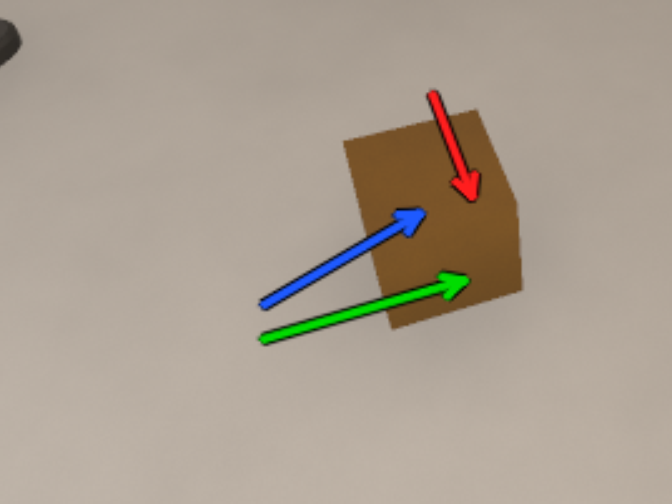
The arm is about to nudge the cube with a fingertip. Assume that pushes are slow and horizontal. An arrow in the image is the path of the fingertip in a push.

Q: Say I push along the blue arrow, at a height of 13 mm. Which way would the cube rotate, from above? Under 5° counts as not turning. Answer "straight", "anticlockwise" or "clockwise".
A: clockwise
